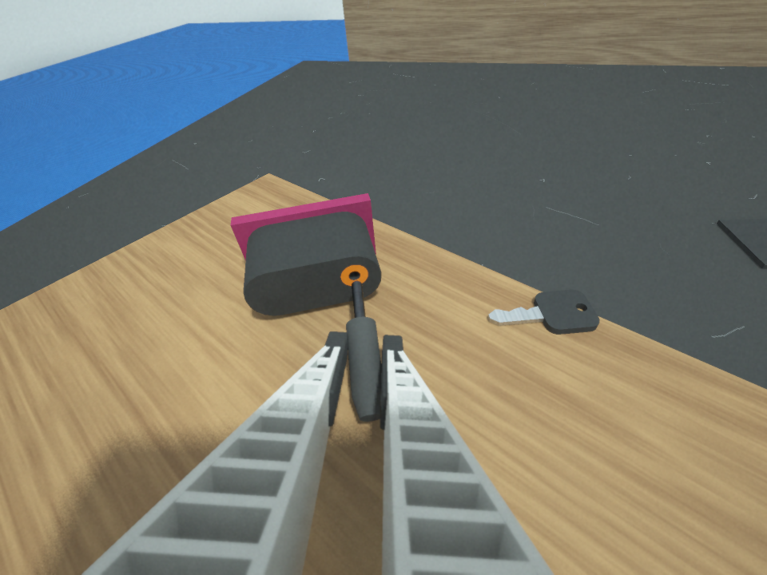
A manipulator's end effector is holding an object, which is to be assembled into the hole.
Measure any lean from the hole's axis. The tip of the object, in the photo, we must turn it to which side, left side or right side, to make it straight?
left
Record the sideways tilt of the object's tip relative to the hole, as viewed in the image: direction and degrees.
Right, 6°
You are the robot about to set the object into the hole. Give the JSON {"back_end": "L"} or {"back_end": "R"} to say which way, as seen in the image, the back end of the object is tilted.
{"back_end": "L"}
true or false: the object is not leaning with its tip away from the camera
true
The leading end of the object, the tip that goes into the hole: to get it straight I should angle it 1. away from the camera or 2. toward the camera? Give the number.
1
